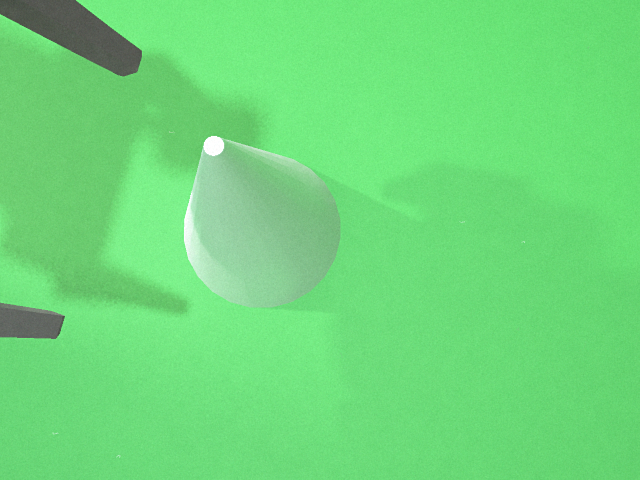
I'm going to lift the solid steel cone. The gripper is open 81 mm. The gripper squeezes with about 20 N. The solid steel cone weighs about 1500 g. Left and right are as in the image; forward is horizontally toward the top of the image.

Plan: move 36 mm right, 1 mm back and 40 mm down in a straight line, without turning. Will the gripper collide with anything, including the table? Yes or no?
No
